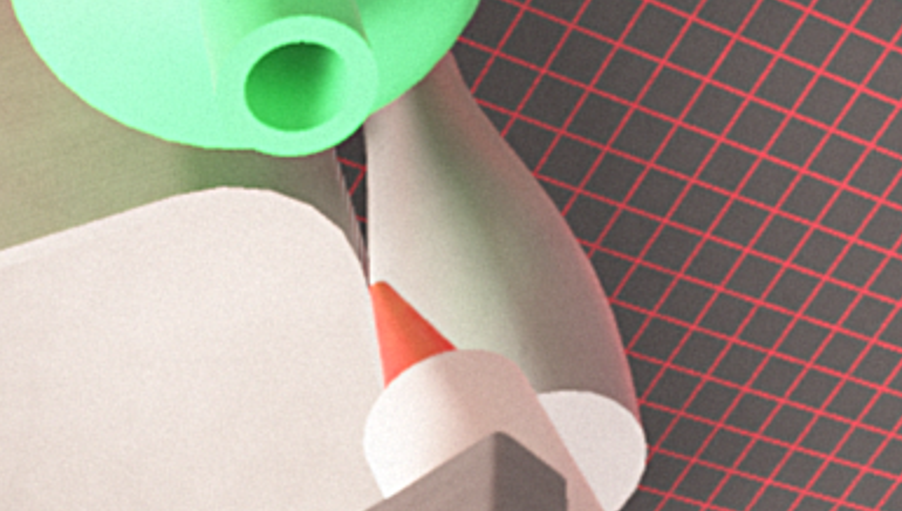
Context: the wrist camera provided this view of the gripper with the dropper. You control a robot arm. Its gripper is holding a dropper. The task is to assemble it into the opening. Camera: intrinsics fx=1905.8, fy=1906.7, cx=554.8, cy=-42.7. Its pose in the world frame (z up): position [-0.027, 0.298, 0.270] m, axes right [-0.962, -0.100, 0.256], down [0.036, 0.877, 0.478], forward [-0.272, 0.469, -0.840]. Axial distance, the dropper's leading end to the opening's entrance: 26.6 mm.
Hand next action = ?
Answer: Swing the dropper's tail end 8° to the left, pivoting on its tip. Move the dropper 2 mm to the left and 5 mm toward the viewer. Then guide it straight in.

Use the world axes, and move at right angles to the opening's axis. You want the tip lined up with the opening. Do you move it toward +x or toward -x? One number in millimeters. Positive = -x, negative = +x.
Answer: -3

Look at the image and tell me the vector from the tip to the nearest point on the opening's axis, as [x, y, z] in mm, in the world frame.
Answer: [3.5, -4.1, 0.0]

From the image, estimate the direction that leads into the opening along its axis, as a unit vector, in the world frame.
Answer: [0.00, 0.00, -1.00]

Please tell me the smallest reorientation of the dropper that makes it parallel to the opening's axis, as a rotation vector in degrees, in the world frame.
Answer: [-2, 7, 0]

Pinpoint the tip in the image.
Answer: (379, 288)

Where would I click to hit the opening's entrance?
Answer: (297, 86)

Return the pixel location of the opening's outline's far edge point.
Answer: (309, 129)

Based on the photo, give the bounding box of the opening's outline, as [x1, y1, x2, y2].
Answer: [243, 40, 351, 132]

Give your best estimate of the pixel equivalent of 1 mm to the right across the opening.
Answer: 10.4

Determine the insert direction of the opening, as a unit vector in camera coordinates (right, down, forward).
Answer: [-0.26, -0.48, 0.84]

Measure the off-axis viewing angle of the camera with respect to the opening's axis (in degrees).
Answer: 34°

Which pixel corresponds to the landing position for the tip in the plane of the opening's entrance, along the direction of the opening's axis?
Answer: (331, 120)

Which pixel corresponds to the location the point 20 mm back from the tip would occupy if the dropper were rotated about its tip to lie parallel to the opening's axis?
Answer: (424, 448)
